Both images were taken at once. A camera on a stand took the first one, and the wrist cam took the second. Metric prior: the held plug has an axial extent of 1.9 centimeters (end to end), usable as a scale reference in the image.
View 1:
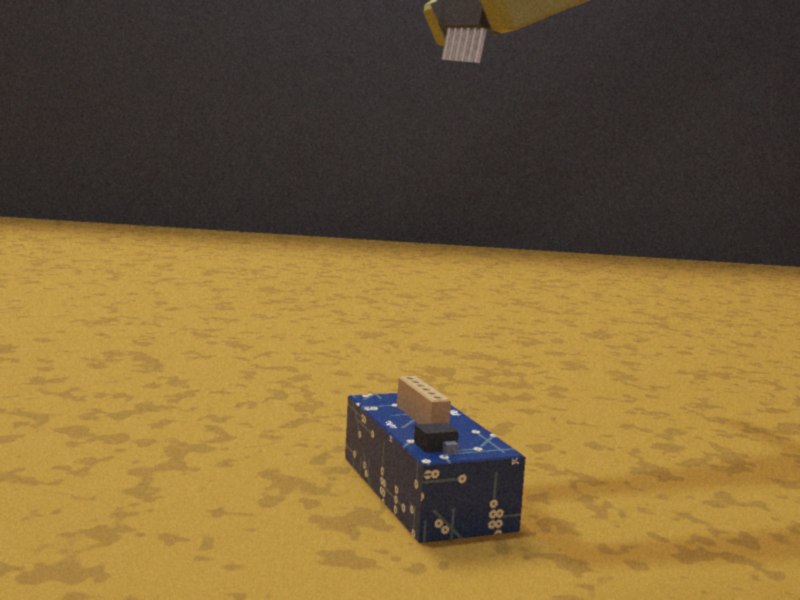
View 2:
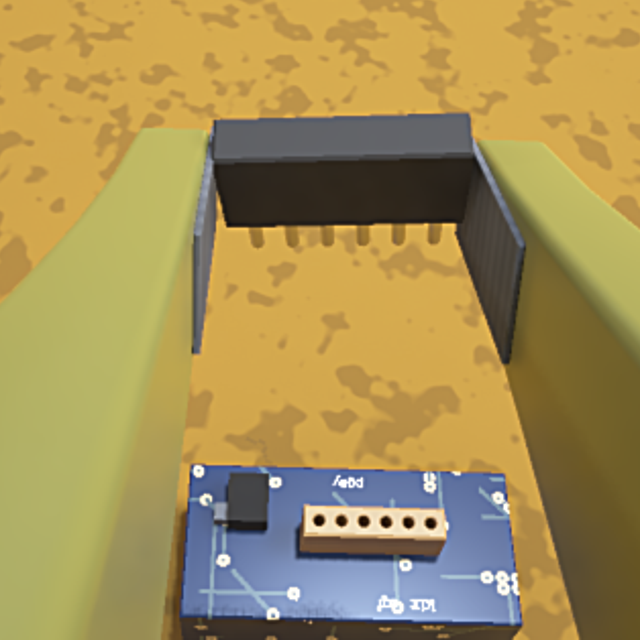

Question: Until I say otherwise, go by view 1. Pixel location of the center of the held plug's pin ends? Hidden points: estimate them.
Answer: (459, 61)
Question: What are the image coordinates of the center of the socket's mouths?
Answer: (423, 387)
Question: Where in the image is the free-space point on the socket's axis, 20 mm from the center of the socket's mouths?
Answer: (428, 307)
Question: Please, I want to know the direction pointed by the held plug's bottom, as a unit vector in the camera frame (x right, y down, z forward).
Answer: [-0.19, 0.96, 0.22]
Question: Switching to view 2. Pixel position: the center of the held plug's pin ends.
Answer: (345, 240)
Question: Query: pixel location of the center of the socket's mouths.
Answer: (374, 521)
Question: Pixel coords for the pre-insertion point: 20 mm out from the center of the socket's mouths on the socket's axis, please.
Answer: (389, 472)
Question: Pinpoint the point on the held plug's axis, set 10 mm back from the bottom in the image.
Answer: (343, 190)
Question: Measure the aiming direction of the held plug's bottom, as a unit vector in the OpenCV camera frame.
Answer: [0.07, 0.54, 0.84]
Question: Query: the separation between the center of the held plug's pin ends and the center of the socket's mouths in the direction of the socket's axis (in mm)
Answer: 76.9
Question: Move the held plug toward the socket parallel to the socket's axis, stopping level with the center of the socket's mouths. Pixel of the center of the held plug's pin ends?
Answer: (304, 513)
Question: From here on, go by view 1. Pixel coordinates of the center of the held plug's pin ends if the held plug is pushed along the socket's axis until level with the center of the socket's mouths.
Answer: (438, 400)
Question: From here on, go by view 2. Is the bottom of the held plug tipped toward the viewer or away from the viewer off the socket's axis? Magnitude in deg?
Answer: 7.5° away
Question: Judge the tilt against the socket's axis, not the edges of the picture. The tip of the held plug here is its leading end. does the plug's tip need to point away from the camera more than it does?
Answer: no
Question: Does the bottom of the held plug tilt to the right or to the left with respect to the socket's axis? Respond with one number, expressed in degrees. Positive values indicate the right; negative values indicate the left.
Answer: 4.3
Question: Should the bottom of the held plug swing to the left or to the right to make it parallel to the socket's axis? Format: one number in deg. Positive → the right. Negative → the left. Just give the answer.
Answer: -4.3
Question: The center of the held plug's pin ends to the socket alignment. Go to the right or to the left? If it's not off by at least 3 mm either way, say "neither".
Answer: right
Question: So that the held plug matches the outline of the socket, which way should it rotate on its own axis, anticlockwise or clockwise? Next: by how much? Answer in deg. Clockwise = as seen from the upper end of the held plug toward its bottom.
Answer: 0.0°
